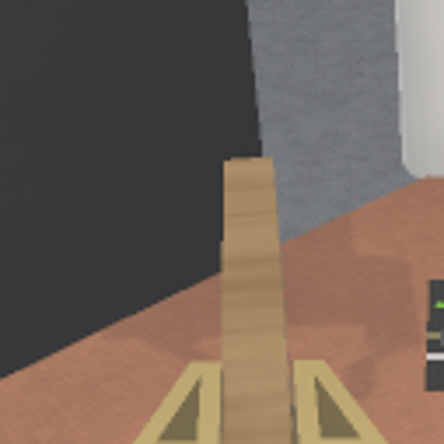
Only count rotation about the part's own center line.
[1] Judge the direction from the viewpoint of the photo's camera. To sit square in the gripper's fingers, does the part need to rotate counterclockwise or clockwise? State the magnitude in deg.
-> 3.9 deg clockwise
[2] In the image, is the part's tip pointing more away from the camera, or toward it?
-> Away
